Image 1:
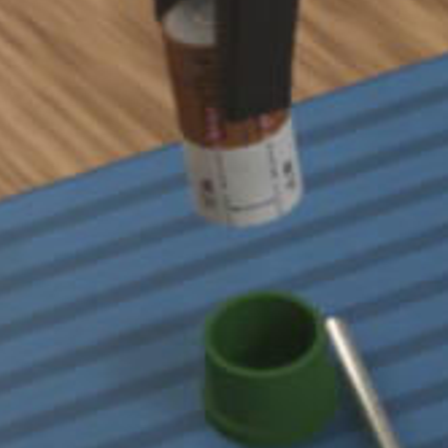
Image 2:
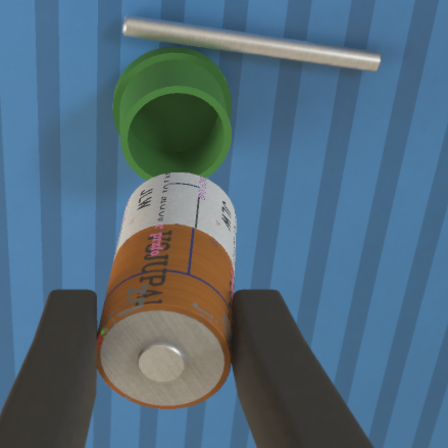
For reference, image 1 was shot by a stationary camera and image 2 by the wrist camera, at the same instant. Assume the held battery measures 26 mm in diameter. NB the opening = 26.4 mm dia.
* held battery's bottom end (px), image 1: (247, 195)
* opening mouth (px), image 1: (263, 332)
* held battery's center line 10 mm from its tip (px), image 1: (241, 161)
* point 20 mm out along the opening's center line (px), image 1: (257, 273)
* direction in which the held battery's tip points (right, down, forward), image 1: [0.19, 0.83, 0.52]
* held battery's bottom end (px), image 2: (180, 220)
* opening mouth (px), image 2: (176, 138)
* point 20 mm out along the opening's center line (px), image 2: (180, 173)
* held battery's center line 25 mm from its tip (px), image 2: (171, 283)
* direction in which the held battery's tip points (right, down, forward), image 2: [0.13, -0.58, 0.81]
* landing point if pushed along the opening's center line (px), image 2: (170, 137)
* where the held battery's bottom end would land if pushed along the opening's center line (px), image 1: (261, 328)
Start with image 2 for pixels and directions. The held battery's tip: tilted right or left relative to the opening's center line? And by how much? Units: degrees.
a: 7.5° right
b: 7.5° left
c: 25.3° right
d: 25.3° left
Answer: a
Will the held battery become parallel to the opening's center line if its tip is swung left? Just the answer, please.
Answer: yes
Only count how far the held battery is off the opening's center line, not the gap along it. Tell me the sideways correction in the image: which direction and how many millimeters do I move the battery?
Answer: Right, 2 mm
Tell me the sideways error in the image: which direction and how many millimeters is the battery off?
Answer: Left, 2 mm
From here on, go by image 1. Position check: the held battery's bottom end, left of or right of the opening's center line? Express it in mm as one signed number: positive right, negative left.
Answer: 0
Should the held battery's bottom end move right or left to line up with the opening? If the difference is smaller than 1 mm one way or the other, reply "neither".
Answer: neither
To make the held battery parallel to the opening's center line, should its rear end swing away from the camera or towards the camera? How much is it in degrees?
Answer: 6.7° towards
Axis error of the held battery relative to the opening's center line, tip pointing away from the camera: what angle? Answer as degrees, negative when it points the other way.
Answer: -6.7
